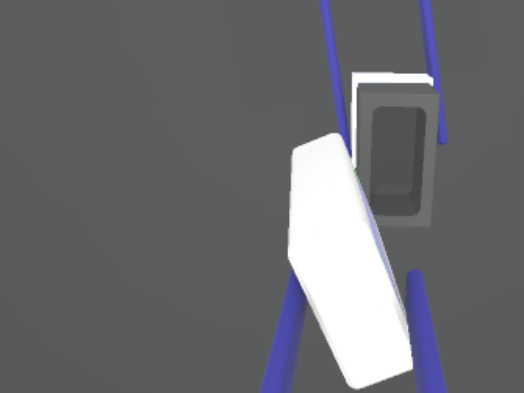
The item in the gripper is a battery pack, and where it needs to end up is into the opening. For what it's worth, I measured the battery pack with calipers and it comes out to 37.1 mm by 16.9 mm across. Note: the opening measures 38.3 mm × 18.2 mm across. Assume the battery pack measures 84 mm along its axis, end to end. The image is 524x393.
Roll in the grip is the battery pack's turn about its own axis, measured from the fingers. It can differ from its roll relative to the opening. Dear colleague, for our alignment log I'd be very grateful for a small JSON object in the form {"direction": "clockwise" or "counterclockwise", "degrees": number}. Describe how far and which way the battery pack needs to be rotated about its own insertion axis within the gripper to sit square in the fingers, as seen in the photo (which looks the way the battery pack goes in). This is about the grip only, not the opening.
{"direction": "clockwise", "degrees": 22}
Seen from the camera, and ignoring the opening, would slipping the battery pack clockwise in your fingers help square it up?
Yes
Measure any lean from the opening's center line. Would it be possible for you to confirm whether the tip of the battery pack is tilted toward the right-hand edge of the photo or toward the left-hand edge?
It is tilted toward the left-hand edge.
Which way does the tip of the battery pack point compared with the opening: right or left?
Left
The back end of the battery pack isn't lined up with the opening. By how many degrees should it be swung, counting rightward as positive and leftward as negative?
-3°
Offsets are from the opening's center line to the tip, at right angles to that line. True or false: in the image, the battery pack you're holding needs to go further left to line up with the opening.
False
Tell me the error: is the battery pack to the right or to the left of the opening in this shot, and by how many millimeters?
To the left, 21.9 millimeters
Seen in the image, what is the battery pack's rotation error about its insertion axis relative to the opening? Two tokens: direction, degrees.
anticlockwise 22
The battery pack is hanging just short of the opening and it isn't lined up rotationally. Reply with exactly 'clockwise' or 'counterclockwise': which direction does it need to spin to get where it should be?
clockwise
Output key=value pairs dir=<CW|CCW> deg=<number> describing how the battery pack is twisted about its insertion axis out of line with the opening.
dir=CCW deg=22
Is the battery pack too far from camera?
Yes
